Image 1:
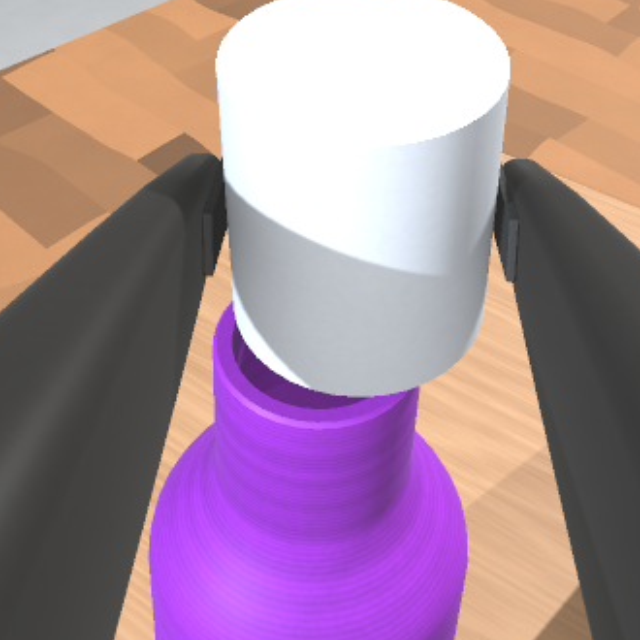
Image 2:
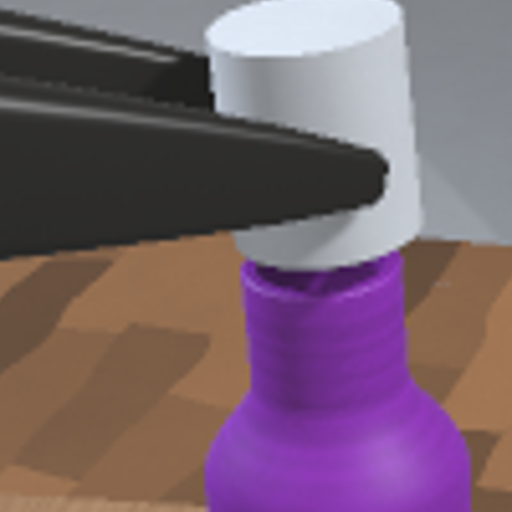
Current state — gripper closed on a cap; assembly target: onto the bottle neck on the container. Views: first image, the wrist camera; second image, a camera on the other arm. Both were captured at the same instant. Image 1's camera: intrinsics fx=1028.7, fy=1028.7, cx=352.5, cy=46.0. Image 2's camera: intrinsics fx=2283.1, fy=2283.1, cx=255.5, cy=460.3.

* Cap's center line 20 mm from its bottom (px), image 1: (361, 153)
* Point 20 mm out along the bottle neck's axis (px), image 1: (325, 201)
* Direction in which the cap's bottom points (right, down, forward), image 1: [-0.01, 0.84, 0.54]
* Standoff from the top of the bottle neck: 6.7 mm
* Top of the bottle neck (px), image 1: (318, 338)
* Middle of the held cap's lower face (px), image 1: (358, 296)
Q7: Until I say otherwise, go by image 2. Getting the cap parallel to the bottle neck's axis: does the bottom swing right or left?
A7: Left
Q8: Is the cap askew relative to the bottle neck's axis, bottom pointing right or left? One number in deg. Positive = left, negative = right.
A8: -2.2
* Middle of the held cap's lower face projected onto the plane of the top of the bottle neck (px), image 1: (355, 339)
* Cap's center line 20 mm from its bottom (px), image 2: (313, 101)
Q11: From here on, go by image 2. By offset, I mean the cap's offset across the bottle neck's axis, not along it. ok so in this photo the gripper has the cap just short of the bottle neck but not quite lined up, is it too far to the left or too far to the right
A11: too far to the right
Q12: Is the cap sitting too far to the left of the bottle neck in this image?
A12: No
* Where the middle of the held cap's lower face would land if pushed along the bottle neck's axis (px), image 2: (331, 272)
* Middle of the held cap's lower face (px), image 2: (328, 231)
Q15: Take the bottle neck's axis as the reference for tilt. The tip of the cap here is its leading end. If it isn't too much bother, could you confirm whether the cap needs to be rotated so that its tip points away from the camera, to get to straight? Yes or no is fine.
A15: Yes
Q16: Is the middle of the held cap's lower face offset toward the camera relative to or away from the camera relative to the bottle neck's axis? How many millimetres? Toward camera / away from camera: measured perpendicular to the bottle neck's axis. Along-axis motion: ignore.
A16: 3.9 mm toward
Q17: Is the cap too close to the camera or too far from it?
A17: Too close
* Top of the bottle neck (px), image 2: (320, 262)
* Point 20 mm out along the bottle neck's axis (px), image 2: (311, 136)
